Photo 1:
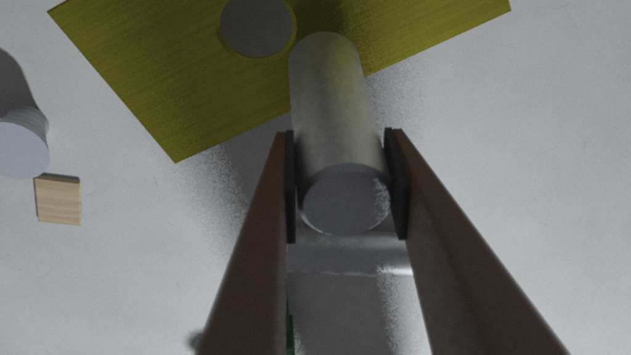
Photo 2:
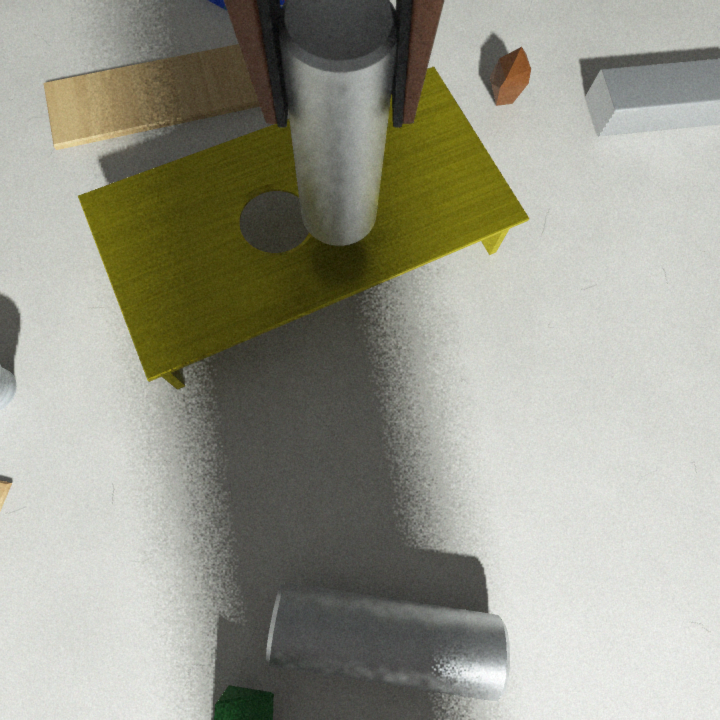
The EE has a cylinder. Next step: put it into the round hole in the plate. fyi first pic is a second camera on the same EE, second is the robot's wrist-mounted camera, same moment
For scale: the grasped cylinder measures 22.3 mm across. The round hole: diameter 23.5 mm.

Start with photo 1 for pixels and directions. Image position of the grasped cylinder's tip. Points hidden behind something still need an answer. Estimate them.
(323, 62)
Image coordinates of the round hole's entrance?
(256, 27)
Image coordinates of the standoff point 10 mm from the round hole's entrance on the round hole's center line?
(255, 41)
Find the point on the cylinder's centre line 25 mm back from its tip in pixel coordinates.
(330, 106)
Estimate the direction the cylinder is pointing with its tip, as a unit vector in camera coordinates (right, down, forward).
[-0.07, -0.64, 0.76]
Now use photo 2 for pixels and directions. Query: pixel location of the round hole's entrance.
(275, 218)
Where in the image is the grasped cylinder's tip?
(339, 214)
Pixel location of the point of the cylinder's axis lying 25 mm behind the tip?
(338, 161)
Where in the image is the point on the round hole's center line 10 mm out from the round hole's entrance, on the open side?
(271, 201)
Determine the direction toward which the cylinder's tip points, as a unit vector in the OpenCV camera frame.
[-0.04, 0.28, 0.96]
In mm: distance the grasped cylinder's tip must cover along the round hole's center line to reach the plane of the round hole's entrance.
13.8 mm
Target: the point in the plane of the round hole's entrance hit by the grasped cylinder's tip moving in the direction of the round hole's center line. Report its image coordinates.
(339, 237)
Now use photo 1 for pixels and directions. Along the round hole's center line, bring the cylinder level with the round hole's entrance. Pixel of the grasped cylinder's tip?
(320, 42)
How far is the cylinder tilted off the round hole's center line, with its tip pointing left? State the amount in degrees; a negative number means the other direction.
0
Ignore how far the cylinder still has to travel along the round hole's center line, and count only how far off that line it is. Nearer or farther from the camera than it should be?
farther
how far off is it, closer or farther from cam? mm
farther, 6.7 mm
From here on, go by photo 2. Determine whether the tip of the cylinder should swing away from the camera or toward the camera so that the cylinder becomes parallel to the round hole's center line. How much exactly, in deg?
0°
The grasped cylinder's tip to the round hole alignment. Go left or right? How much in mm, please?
19.8 mm left
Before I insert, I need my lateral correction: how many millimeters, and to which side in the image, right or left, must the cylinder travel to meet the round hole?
19.8 mm, left
